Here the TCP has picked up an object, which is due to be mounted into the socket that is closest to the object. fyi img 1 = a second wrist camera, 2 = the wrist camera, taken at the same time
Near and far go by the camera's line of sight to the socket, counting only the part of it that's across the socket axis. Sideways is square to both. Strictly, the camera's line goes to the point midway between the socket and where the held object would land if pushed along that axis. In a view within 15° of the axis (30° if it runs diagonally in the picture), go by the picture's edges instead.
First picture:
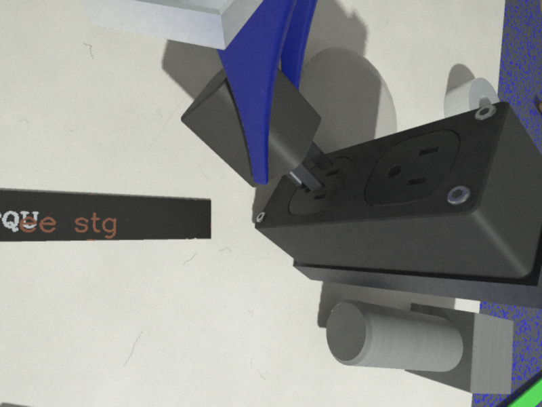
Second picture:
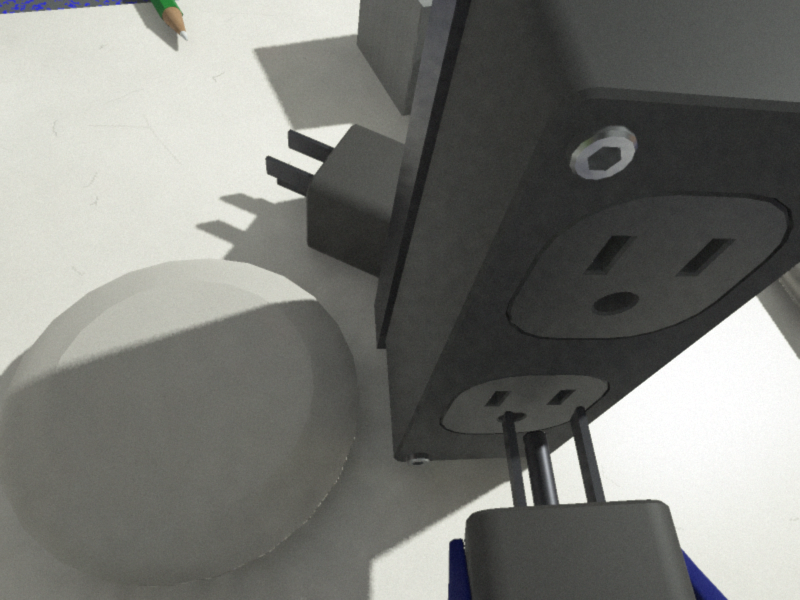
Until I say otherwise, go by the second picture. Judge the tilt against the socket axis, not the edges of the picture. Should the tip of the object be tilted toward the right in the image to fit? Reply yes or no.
no

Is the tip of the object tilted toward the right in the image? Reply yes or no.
yes

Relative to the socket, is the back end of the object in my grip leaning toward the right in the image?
No

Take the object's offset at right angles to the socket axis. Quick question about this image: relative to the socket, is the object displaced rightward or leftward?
It's displaced rightward.

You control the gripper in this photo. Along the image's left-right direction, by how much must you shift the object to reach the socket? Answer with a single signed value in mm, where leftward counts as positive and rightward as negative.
+2.7 mm

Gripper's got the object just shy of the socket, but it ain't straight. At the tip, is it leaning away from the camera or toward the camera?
Away

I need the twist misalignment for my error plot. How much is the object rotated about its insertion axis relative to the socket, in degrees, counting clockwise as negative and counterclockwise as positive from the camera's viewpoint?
12.7°

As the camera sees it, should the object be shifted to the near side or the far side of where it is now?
the far side
